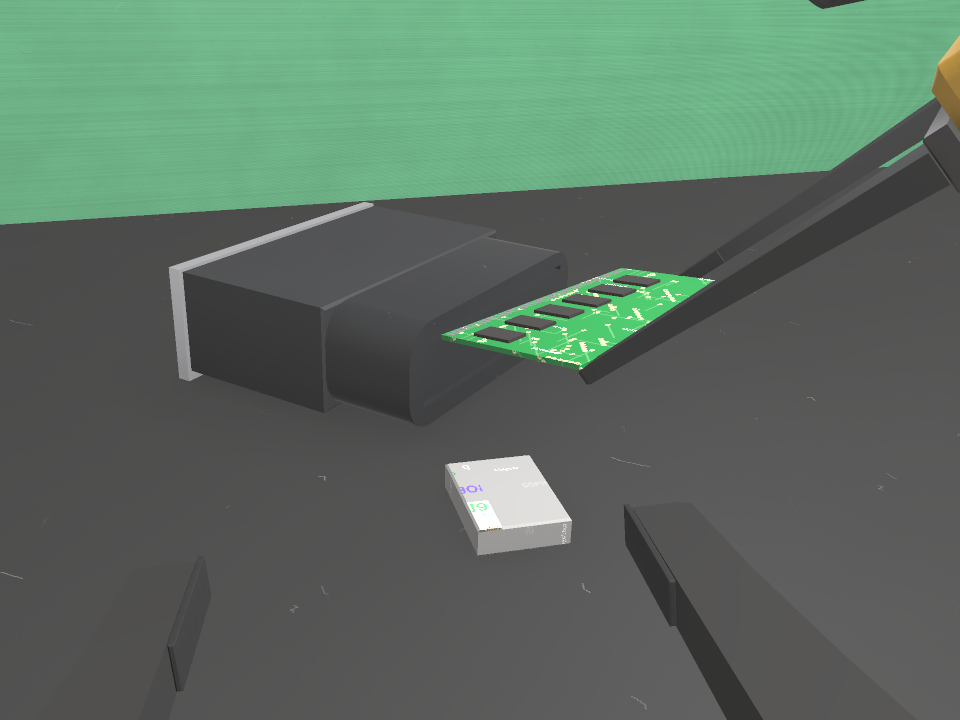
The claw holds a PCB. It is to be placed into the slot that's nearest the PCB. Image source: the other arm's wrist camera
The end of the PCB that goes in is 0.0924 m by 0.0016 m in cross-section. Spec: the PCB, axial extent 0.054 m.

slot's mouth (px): (500, 301)
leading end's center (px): (539, 300)
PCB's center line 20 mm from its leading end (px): (586, 308)
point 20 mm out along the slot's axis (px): (552, 313)
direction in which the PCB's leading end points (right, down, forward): [-0.72, -0.17, 0.67]
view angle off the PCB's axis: 50 deg
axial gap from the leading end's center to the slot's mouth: 14.4 mm
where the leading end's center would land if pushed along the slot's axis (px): (502, 292)
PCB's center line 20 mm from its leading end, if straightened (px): (593, 312)
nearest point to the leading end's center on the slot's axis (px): (537, 309)
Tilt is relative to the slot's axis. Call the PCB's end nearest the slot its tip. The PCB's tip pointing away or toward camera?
away
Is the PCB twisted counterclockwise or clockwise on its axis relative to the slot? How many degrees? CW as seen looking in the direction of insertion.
0 deg
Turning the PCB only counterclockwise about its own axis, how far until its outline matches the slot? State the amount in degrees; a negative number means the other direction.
0
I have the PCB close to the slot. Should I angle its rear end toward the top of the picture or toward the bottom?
Bottom
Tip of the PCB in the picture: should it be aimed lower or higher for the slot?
higher
